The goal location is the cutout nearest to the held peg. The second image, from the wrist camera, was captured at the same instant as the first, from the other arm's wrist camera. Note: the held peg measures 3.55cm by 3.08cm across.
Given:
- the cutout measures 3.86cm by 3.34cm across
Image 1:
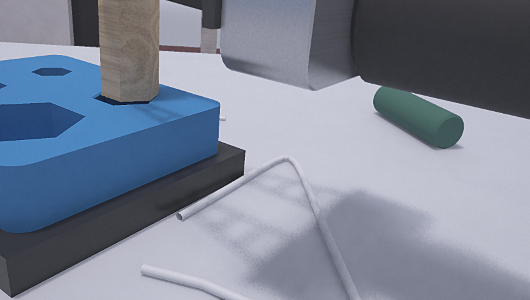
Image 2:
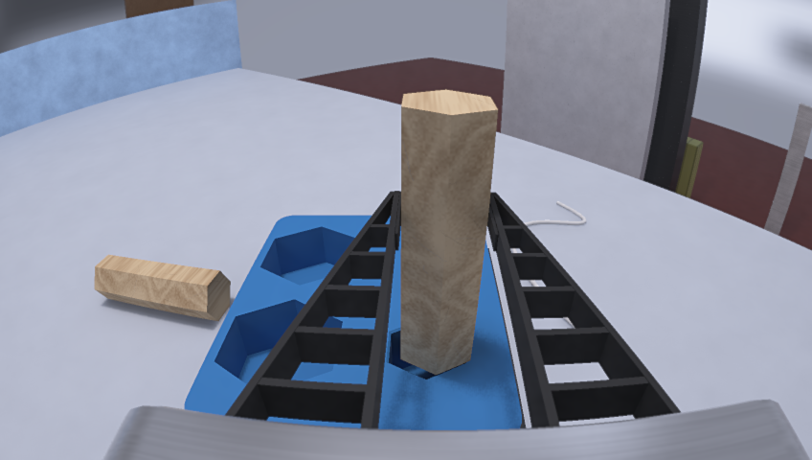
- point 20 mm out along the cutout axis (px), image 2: (427, 313)
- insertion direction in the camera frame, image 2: [0.01, 0.87, 0.50]
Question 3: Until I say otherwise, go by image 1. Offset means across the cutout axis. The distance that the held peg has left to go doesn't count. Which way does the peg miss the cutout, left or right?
right
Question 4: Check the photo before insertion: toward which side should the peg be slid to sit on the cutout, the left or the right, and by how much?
The left, 3.2 mm
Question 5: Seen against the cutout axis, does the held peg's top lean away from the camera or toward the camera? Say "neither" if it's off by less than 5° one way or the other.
neither
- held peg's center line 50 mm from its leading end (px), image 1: (129, 13)
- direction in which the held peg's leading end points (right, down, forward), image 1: [-0.10, 0.92, 0.37]
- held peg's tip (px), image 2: (435, 346)
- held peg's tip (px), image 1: (130, 94)
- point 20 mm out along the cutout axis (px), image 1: (124, 64)
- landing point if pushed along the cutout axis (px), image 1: (130, 95)
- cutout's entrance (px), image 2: (426, 346)
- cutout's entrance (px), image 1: (125, 96)
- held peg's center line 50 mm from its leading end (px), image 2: (441, 254)
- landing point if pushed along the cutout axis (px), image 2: (435, 346)
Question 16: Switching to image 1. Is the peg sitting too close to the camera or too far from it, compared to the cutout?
Too far
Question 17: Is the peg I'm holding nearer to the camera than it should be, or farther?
It's farther than it should be.
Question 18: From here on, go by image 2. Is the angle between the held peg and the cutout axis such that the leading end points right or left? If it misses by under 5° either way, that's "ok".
ok
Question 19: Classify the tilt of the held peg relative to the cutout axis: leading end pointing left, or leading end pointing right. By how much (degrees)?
left, 1.0°
